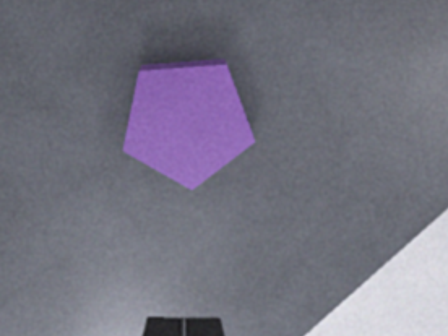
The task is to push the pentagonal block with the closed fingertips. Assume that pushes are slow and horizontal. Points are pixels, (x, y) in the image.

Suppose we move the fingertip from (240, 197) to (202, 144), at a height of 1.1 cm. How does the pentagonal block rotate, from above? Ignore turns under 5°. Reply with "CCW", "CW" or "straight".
straight
